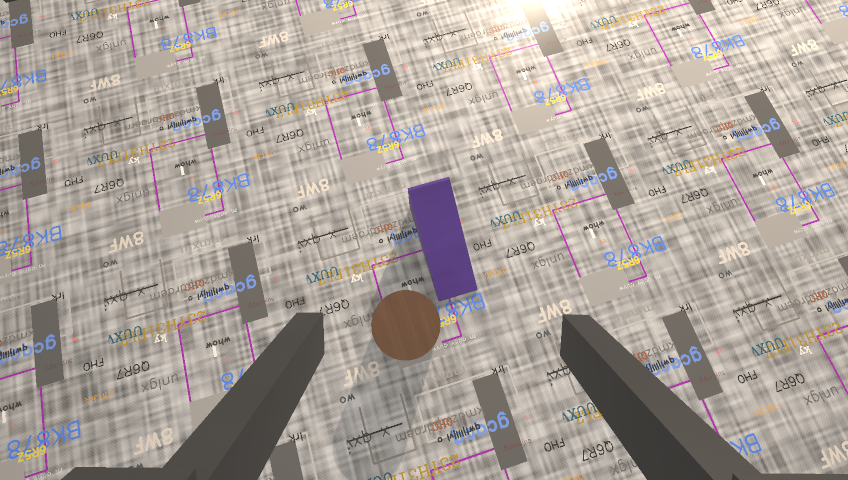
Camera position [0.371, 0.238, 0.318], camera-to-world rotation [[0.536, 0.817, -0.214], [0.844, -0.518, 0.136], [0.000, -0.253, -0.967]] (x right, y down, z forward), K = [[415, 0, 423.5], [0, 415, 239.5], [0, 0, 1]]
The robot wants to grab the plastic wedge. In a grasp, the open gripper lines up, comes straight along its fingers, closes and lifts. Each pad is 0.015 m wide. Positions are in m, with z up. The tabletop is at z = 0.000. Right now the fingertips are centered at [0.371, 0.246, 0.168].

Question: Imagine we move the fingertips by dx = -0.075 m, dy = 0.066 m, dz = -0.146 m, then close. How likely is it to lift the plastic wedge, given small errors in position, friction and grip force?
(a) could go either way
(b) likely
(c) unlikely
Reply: b
